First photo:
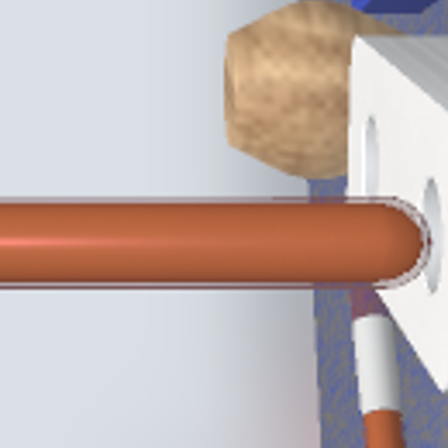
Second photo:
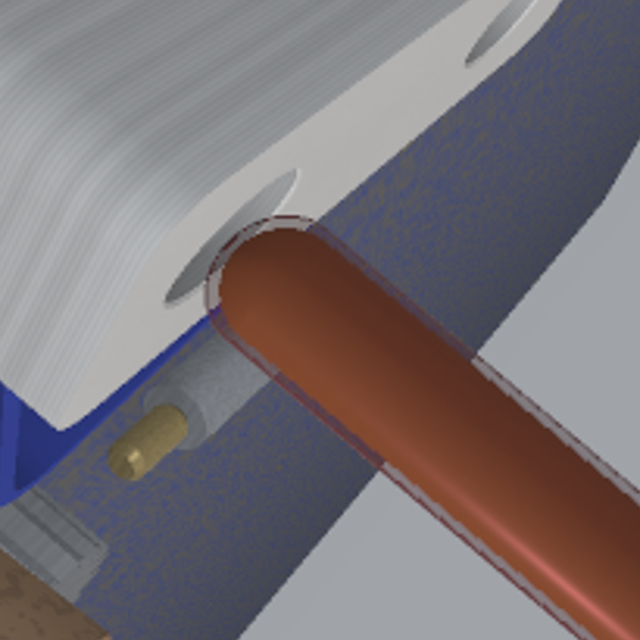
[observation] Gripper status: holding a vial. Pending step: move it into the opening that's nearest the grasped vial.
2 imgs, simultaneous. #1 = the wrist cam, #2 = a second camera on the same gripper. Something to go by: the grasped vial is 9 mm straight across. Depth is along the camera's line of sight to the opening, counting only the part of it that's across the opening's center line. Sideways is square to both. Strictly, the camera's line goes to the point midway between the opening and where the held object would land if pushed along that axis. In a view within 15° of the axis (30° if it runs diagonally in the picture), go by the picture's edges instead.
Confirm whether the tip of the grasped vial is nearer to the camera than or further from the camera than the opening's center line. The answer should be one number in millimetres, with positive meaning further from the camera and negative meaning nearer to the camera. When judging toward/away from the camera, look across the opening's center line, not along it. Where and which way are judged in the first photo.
-0.8
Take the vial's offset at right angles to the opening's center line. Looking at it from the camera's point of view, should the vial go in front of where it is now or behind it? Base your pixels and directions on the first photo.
behind
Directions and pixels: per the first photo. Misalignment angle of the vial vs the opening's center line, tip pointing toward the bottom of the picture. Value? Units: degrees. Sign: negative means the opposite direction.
0
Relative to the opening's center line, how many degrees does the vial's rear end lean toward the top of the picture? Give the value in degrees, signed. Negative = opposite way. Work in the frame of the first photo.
0
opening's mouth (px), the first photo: (429, 235)
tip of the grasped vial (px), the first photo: (429, 242)
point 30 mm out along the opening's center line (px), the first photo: (121, 235)
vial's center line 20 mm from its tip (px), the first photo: (223, 242)
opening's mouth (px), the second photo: (236, 236)
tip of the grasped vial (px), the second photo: (229, 242)
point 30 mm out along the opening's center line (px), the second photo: (554, 504)
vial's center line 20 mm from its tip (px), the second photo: (442, 422)
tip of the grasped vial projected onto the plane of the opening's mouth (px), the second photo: (228, 240)
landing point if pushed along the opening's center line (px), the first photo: (431, 242)
